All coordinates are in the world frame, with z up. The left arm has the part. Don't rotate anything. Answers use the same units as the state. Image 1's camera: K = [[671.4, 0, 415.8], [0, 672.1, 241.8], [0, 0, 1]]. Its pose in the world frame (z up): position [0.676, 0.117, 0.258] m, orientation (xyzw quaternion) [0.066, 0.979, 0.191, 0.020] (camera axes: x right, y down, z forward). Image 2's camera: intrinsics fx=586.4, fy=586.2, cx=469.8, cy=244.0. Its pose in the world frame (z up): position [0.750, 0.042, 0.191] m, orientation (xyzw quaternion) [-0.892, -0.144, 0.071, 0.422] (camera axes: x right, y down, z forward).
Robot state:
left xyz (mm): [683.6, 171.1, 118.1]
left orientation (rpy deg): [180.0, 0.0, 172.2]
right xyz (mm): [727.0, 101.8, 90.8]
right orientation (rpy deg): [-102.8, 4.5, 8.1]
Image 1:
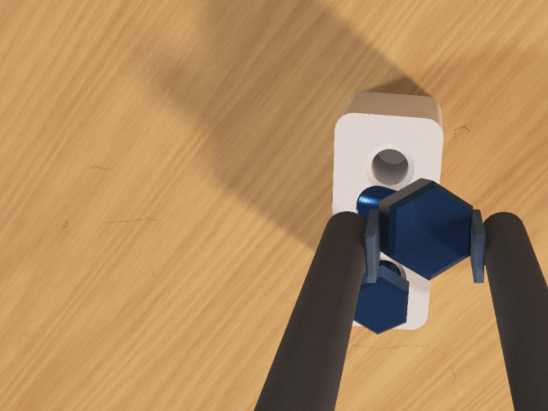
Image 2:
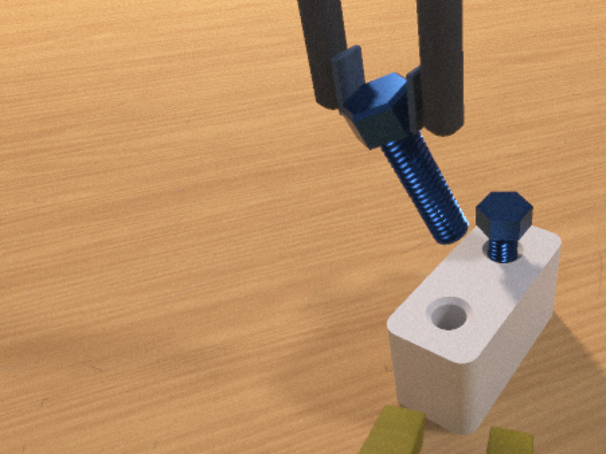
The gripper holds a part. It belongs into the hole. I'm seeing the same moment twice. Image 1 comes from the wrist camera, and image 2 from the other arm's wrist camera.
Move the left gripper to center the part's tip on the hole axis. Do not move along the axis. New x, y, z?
[681.5, 171.1, 118.1]
